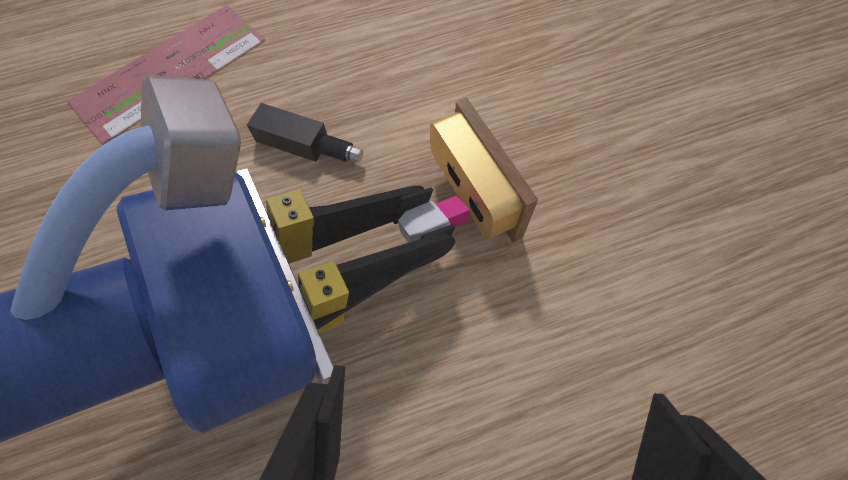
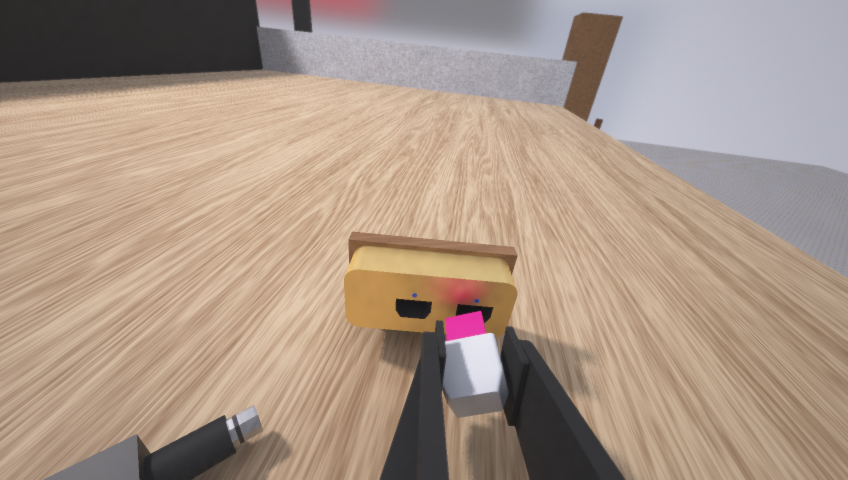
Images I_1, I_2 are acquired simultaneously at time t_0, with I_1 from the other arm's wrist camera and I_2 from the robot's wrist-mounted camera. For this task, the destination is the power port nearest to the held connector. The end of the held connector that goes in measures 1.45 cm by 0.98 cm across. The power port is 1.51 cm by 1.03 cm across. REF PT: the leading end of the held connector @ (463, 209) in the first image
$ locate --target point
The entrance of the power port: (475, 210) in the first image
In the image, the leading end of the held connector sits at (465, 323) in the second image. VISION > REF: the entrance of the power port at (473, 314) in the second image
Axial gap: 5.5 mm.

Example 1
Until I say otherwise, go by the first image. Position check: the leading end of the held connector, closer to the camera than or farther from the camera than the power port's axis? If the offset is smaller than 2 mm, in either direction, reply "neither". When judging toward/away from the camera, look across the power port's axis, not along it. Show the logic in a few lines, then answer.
The first image: tip at (463, 209), power port at (475, 210)
The second image: tip at (465, 323), power port at (473, 314)
Let g be the gap along the axis, d the offset away from the first image's camera, and s the offset downward in the first image
s ≈ -3.5 mm
In the first image it looks 5.6 mm out along the axis: 0.96 g + 0.29 d = 5.6
In the second image it looks -3.6 mm across the axis (right is positive): -0.63 d + 0.78 s = -3.6
Solving: g = 5.4 mm, d = 1.4 mm
Answer: neither
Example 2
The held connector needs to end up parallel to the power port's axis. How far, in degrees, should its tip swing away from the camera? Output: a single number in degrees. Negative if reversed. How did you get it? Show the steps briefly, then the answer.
If it were straight, the held connector would be seen about 74° from end-on
It's seen about 69° from end-on
Its back end leans 74 - 69 = 5° closer to the camera, so its tip points farther from the camera
Answer: -5
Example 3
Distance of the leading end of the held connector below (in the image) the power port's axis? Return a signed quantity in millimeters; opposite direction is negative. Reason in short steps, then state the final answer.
Tip at (463, 209), power port at (475, 210)
Gap along the axis ≈ 5.5 mm
Pushed straight in, it lands at (472, 205)
Its miss has a component of 6.4 px up in the image
Scale that way ≈ 1.81 px/mm
Offset = 6.4 / 1.81 = 3.5 mm
Answer: -3.5
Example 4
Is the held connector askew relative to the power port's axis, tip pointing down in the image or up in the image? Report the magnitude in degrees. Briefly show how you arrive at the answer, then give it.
Tip at (463, 209)
30 mm back along its center line: (415, 229)
If it were straight, that would be at (415, 232)
The difference has a component of 2.6 px up in the image
At about 1.85 px/mm, that's 2.6 / 1.85 = 1.4 mm
Its back end leans asin(1.4 / 30) = 3° that way, so its tip points down in the image
Answer: down, 3°
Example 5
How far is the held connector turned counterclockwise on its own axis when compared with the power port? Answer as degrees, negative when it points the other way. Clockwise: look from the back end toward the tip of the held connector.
21
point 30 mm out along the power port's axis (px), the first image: (427, 233)
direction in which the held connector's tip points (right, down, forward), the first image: [0.89, -0.37, 0.26]
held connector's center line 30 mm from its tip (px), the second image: (474, 386)
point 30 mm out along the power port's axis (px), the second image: (482, 378)
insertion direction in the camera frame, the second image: [0.02, -0.51, 0.86]
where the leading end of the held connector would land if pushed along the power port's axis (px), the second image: (464, 313)
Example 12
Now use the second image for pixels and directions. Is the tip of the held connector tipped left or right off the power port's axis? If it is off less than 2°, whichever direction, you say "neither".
neither
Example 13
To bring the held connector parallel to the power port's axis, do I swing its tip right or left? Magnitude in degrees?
right, 1°
